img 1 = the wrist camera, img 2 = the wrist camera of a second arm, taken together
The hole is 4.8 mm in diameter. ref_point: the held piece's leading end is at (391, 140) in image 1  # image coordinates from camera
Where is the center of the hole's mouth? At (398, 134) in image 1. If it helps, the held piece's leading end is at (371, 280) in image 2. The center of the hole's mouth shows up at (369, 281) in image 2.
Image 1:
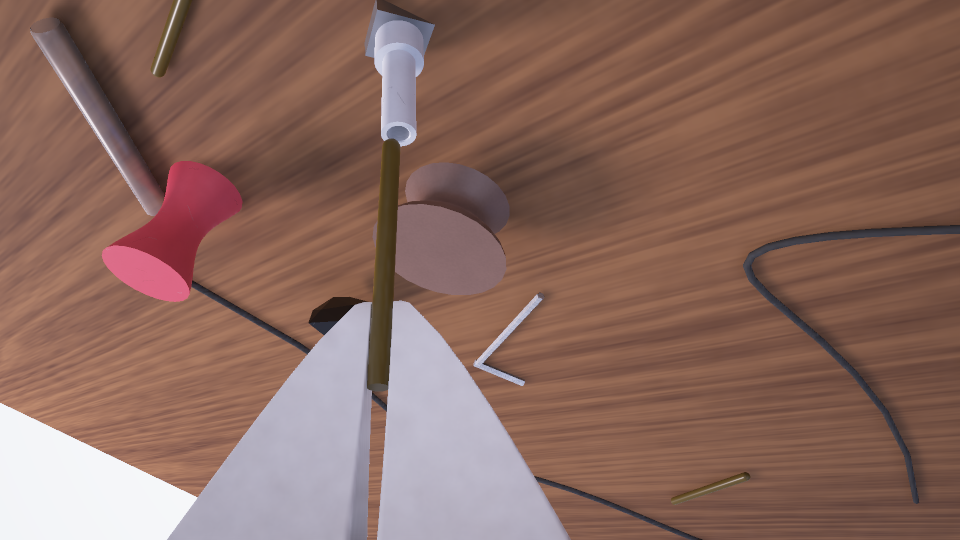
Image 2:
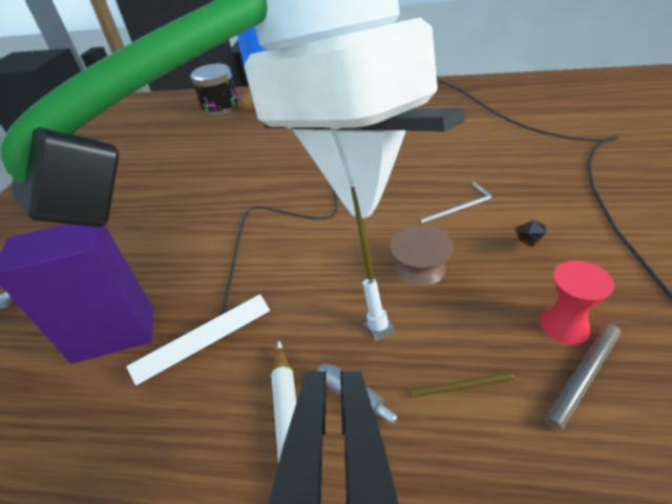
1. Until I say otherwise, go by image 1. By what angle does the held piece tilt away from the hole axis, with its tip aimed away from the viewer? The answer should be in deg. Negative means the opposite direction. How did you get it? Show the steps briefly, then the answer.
If it were straight, the held piece would be seen about 47° from end-on
It's seen about 48° from end-on
Its rear end leans 48 - 47 = 1° away from the viewer, so its tip points toward the viewer
Final answer: -1
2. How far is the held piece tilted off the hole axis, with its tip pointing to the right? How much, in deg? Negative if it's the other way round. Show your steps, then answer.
Tip at (391, 140)
50 mm back along its center line: (380, 348)
If it were straight, that would be at (388, 346)
The difference has a component of 8.2 px to the left
At about 5.53 px/mm, that's 8.2 / 5.53 = 1.5 mm
Its rear end leans asin(1.5 / 50) = 2° that way, so its tip points to the right
Final answer: 2
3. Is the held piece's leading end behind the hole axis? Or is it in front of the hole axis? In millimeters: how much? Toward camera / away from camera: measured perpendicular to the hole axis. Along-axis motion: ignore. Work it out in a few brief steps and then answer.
Image 1: tip at (391, 140), hole at (398, 134)
Image 2: tip at (371, 280), hole at (369, 281)
Let g be the gap along the axis, d the offset away from image 1's camera, and s the offset to the right in image 1
s ≈ -1.5 mm
In image 1 it looks 1.5 mm out along the axis: 0.73 g + 0.68 d = 1.5
In image 2 it looks 1.3 mm across the axis (right is positive): 0.85 d - 0.53 s = 1.3
Solving: g = 1.5 mm, d = 0.6 mm
Final answer: 0.6 mm behind
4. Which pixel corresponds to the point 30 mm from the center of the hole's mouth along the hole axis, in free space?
(397, 246)
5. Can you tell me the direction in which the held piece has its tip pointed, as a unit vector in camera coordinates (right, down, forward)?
[-0.03, -0.86, 0.51]
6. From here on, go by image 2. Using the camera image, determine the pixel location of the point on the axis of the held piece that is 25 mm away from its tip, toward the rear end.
(364, 242)
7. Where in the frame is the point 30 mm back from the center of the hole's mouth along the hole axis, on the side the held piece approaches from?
(359, 236)
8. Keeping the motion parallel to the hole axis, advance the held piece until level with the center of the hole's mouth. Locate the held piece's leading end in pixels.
(371, 282)
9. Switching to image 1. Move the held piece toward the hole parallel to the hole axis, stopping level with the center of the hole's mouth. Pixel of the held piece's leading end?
(391, 135)
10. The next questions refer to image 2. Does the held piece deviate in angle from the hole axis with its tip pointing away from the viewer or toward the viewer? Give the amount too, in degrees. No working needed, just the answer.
1 deg away
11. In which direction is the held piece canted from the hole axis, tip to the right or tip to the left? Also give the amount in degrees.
2 deg left
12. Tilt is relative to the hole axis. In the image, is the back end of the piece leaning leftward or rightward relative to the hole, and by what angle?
Rightward, 2°
